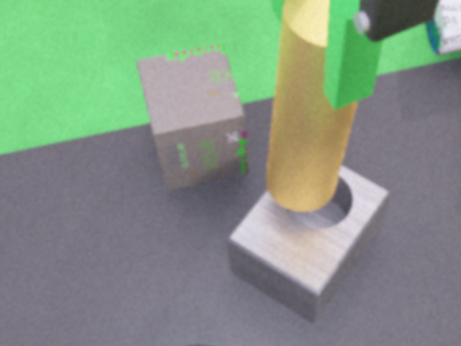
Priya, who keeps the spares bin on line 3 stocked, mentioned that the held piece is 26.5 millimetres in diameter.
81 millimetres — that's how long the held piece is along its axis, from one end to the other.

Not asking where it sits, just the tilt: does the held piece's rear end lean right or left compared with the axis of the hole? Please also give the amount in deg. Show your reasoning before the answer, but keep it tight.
Tip at [300, 182]
50 mm back along its center line: [317, 90]
If it were straight, that would be at [305, 97]
The difference has a component of 10.8 px right
At about 3.18 px/mm, that's 10.8 / 3.18 = 3.4 mm
Its rear end leans asin(3.4 / 50) = 4° that way, so its tip points left
So: right, 4 deg

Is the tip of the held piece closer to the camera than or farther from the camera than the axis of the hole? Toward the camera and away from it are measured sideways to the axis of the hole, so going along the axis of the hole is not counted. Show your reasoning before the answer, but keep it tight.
Tip at [300, 182], hole at [318, 198]
Gap along the axis ≈ 8.6 mm
Pushed straight in, it lands at [300, 193]
Its miss has a component of 3.1 px farther from the camera
Scale that way ≈ 2.22 px/mm
Offset = 3.1 / 2.22 = 1.4 mm
So: farther

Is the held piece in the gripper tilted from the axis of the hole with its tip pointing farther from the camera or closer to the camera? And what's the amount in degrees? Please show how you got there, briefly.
Tip at [300, 182]
50 mm back along its center line: [317, 90]
If it were straight, that would be at [305, 97]
The difference has a component of 8.1 px farther from the camera
At about 2.57 px/mm, that's 8.1 / 2.57 = 3.2 mm
Its rear end leans asin(3.2 / 50) = 4° that way, so its tip points closer to the camera
So: closer, 4 deg

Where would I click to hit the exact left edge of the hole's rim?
[284, 195]

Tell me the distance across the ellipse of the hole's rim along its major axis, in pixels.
69 px

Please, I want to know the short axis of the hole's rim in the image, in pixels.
60 px

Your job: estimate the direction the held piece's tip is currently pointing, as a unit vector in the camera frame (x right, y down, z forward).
[-0.09, 0.44, 0.89]
